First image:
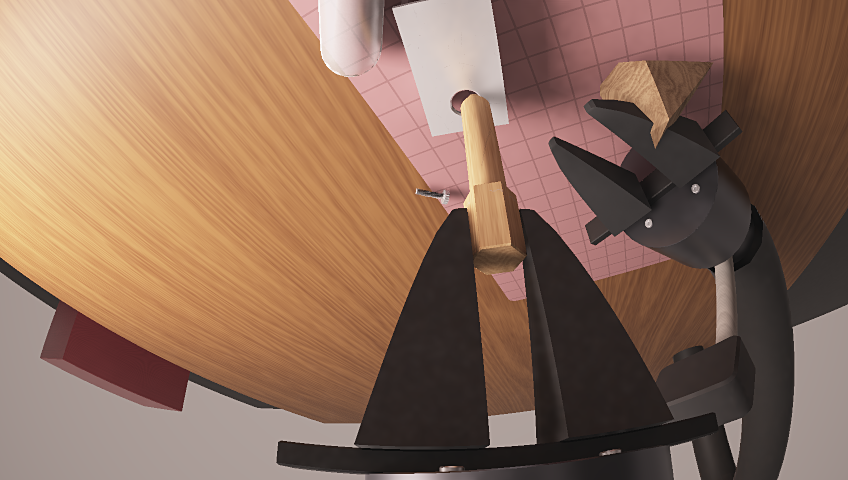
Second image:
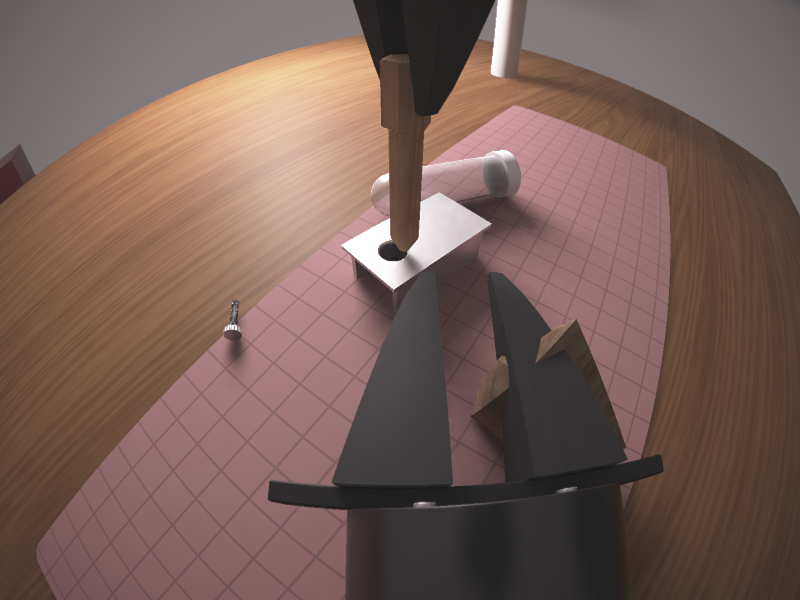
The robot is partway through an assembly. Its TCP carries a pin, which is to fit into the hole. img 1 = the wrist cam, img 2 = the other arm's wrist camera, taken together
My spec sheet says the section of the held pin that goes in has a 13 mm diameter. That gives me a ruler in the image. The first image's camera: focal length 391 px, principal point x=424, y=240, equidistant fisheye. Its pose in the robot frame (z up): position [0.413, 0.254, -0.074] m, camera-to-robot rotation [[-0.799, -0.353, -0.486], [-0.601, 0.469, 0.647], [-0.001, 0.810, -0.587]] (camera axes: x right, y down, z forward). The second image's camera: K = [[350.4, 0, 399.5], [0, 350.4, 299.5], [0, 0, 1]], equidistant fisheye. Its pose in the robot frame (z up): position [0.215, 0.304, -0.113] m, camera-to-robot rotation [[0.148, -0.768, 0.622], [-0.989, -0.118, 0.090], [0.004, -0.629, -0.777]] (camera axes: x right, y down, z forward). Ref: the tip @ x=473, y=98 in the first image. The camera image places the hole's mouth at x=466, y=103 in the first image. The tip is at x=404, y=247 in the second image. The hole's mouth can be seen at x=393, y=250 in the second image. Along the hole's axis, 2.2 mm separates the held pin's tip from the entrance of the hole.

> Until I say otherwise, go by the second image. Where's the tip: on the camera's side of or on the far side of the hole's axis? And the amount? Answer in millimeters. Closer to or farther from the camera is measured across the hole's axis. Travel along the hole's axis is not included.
1 mm to the camera's side
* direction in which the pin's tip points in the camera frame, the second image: [0.00, 0.63, 0.78]
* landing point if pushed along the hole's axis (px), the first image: x=473, y=95
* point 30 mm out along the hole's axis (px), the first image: x=472, y=144
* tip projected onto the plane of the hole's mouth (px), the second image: x=404, y=251
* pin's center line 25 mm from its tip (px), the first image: x=479, y=132
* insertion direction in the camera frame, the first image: [0.00, -0.81, 0.59]
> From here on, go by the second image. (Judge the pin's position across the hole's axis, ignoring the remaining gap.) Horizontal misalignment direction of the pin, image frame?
right
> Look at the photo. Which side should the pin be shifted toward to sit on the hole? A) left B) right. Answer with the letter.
A
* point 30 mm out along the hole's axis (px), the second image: x=392, y=198
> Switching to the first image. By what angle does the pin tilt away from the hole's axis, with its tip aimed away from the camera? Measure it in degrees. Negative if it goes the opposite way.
0
